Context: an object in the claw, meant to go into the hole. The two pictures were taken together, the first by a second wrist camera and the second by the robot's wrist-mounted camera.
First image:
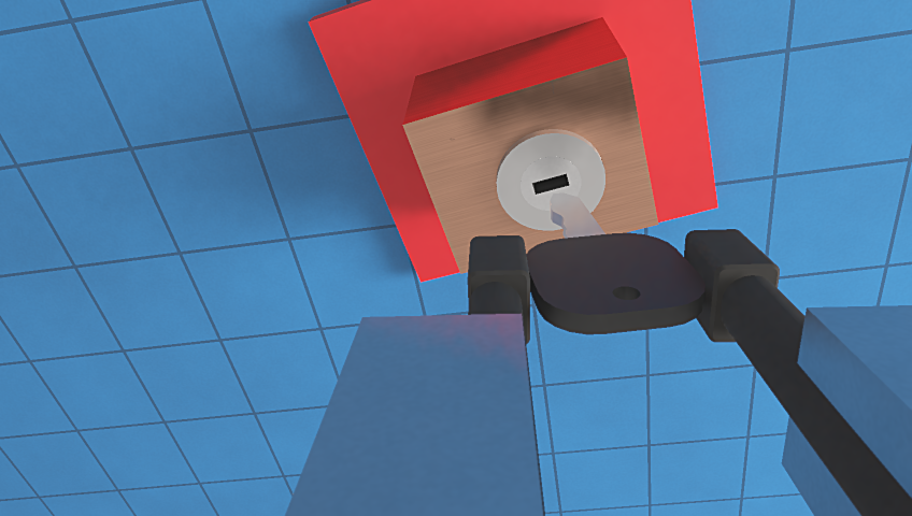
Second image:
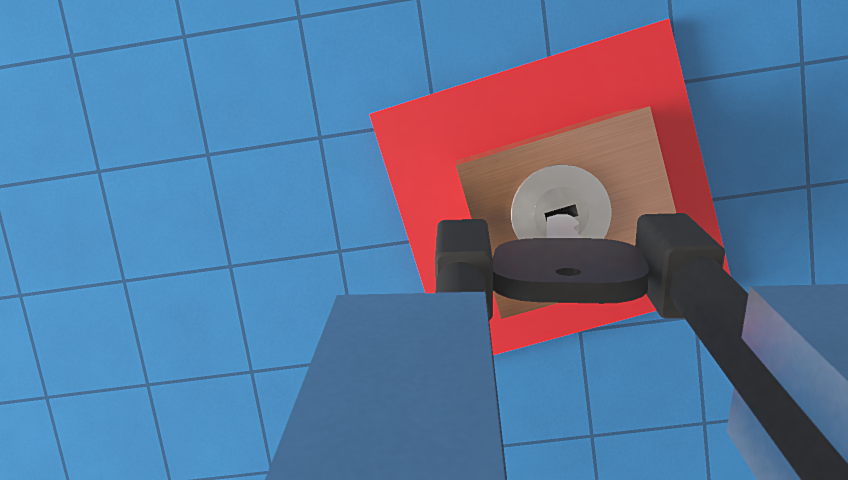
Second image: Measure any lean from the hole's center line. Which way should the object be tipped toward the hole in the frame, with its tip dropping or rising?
dropping
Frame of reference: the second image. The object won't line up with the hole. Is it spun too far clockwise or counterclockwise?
It's spun 15° too far clockwise.
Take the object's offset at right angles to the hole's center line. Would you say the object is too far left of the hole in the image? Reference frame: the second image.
Yes
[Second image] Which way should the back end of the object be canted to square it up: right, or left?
It should be canted right.
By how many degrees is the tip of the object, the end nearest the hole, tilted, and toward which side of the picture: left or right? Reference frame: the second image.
8° to the right
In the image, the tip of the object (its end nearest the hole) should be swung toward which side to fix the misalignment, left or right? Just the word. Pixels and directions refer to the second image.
left
